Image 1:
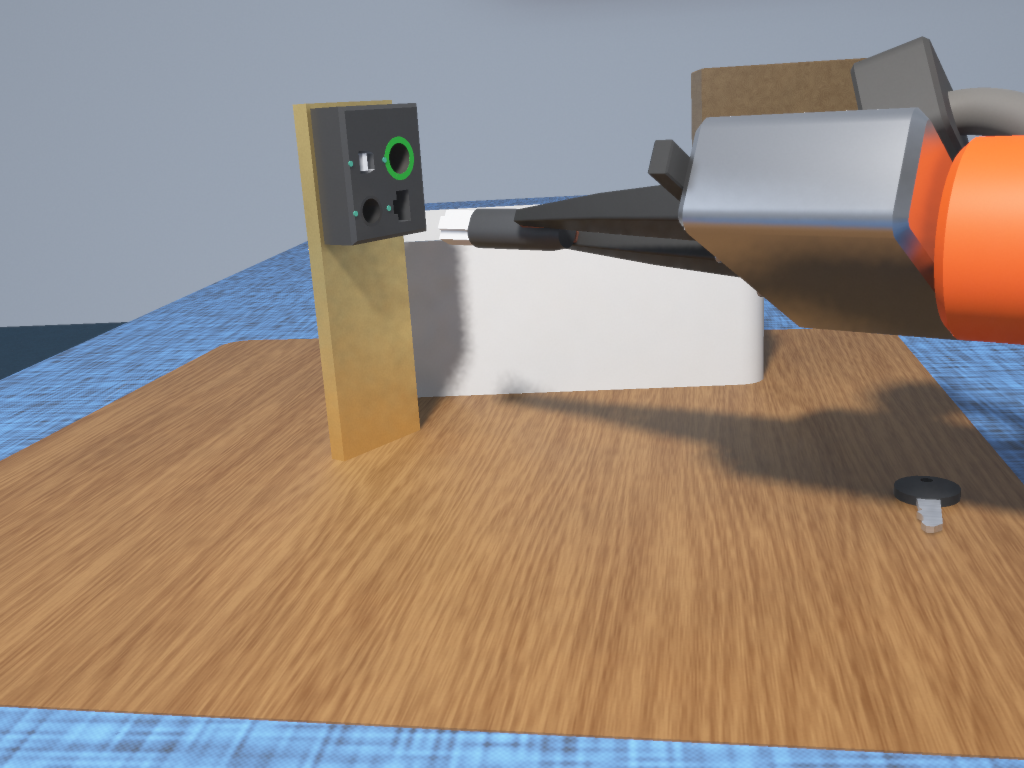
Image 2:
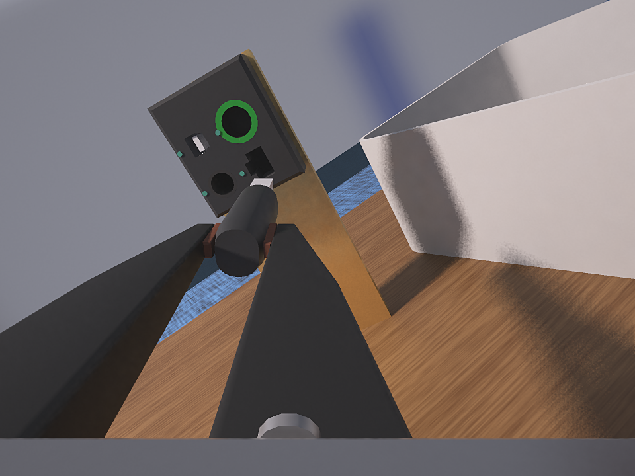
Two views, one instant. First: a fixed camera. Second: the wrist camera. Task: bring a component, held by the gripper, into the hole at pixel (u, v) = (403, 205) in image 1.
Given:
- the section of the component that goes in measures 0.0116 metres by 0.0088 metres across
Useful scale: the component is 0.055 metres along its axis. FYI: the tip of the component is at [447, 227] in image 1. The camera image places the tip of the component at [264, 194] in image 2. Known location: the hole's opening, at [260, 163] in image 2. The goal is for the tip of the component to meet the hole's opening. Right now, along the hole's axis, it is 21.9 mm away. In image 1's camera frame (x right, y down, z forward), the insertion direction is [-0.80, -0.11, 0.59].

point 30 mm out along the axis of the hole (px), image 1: [462, 206]
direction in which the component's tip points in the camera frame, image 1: [-0.80, -0.11, 0.59]
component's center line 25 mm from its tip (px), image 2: [254, 215]
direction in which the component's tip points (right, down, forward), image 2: [0.00, -0.35, 0.94]
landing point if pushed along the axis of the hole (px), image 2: [270, 180]
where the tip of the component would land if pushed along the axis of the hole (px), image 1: [405, 226]
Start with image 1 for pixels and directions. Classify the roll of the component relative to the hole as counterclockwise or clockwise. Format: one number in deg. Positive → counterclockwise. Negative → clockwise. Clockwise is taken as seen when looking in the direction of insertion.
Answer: -27.7
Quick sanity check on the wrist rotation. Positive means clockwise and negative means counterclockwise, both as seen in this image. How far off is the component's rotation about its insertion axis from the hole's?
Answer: 27.7°
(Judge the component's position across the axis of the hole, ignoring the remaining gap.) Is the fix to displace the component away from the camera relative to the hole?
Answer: No
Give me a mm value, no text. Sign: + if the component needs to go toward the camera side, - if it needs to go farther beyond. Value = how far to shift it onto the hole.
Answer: 1.2
